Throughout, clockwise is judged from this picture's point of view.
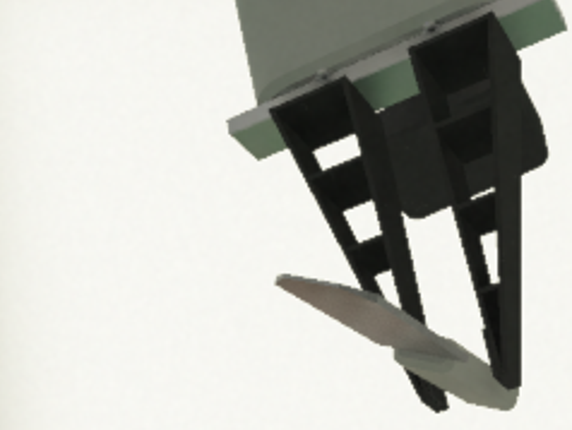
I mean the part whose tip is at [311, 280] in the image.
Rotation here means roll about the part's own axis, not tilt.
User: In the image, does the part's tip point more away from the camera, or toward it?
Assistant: Toward
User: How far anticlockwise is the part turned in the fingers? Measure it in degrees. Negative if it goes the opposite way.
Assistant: -30
